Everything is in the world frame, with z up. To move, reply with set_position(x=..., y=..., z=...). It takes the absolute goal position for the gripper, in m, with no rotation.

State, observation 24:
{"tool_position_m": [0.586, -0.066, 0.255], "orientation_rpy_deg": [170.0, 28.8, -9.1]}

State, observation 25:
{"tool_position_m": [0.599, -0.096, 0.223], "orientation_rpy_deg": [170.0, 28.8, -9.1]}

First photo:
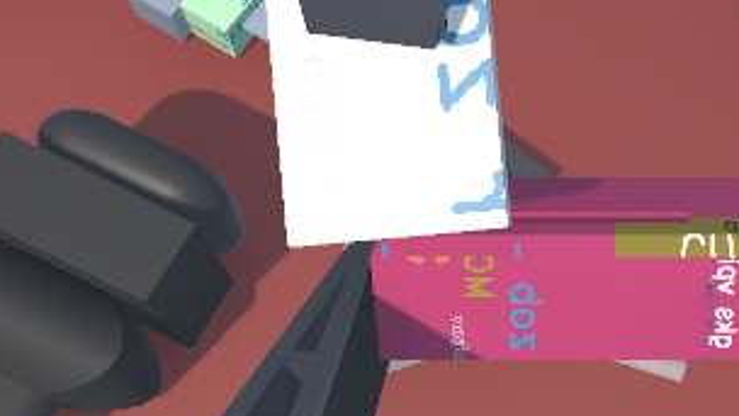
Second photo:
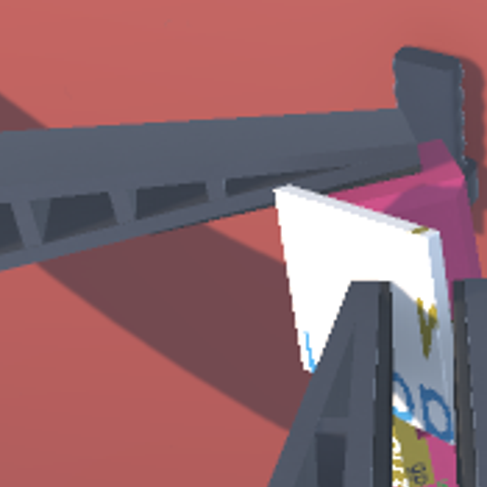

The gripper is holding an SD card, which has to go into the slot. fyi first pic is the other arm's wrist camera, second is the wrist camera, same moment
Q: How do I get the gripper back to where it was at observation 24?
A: set_position(x=0.586, y=-0.066, z=0.255)
